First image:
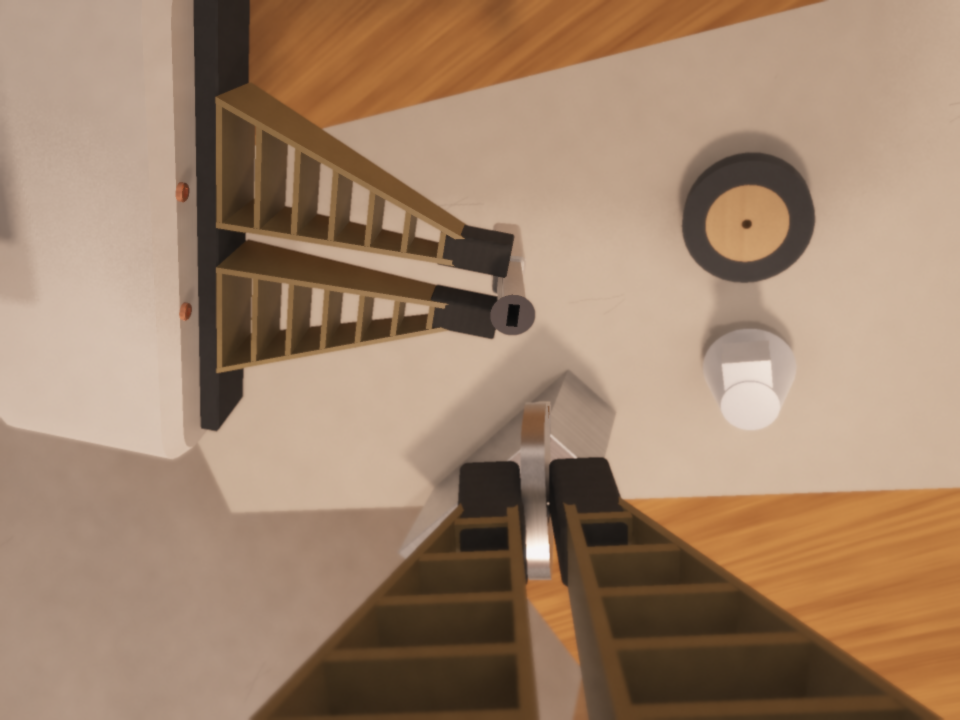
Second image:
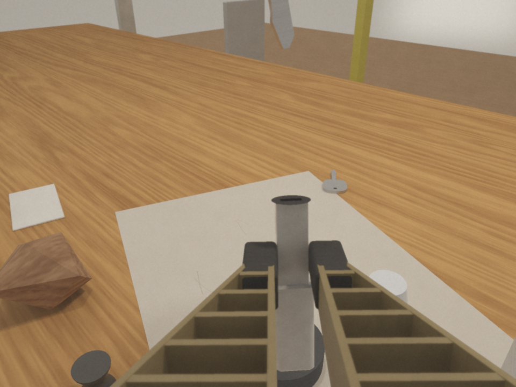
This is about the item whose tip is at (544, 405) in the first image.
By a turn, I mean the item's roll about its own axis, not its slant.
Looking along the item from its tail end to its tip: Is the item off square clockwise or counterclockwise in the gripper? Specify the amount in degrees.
2° counterclockwise
